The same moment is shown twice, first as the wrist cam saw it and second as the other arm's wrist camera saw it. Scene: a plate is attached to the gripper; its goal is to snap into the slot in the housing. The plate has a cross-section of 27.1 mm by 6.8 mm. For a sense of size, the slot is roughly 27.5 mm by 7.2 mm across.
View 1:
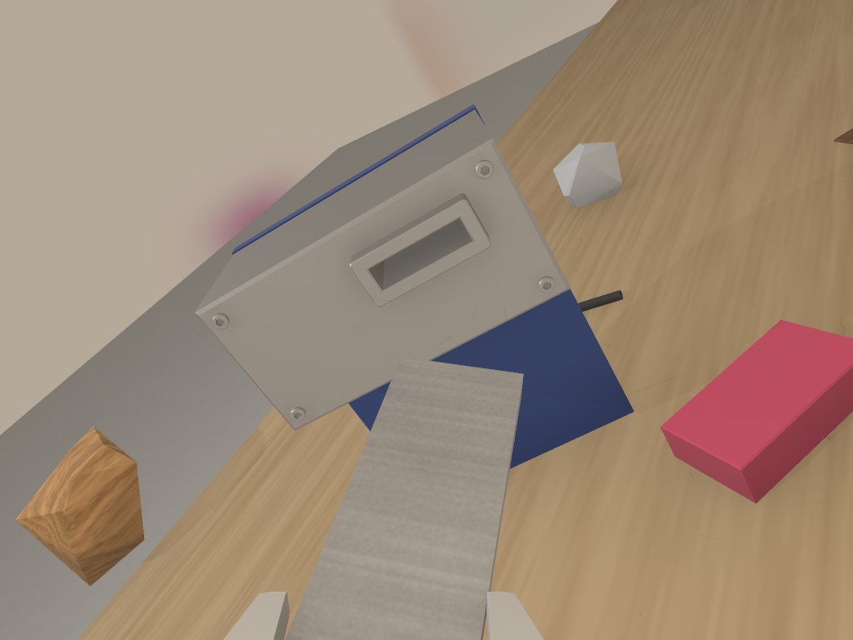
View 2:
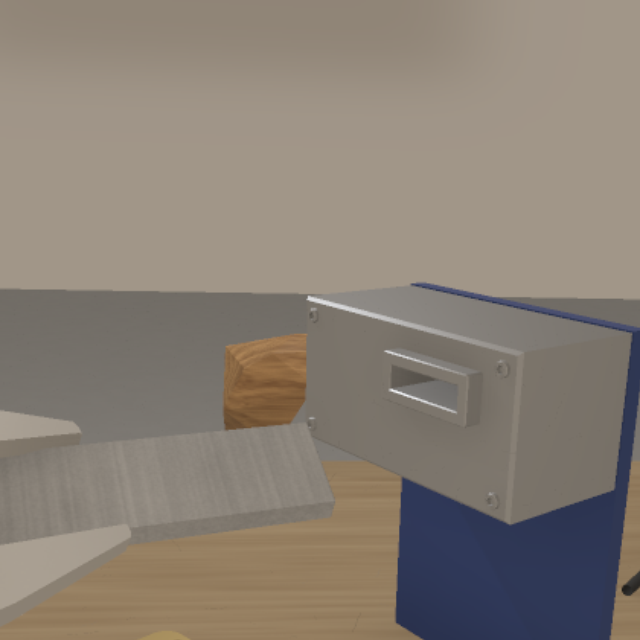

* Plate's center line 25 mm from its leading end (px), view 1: (437,462)
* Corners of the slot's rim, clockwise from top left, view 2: (390,365), (457,386), (455,411), (389,389)
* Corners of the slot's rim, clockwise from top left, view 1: (367,270), (459,218), (473,241), (382,291)
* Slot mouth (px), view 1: (420,255)
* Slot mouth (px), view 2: (421,387)
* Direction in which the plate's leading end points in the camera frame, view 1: [0.23, -0.58, 0.78]
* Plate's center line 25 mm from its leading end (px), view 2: (225,479)
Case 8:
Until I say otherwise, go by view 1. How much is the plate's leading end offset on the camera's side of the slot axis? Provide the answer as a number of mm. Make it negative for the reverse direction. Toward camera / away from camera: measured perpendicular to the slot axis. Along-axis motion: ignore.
-15.6
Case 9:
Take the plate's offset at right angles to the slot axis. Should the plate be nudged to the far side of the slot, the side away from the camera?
No
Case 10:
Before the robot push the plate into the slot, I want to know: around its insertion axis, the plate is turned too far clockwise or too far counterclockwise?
Too far clockwise
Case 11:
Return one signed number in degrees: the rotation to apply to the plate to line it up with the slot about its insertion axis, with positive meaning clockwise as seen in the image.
-30.2
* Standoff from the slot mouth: 35.2 mm
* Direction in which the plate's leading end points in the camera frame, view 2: [0.93, -0.09, 0.35]
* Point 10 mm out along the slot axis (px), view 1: (420,270)
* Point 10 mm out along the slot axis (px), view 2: (394,392)
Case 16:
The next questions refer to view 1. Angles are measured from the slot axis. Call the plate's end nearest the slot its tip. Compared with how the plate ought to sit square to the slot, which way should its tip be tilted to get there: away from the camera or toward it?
Away from the camera
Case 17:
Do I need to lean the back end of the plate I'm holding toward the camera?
Yes.
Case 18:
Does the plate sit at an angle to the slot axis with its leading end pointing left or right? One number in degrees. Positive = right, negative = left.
15.7
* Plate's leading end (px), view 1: (461,376)
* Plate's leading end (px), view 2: (318,468)
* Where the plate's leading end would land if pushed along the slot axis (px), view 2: (418,444)
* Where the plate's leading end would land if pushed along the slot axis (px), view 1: (450,306)
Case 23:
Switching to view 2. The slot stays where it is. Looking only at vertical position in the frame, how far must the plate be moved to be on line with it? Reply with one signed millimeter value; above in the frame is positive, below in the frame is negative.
+15.6 mm
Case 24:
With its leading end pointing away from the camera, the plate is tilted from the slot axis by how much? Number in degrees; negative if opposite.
-16.7
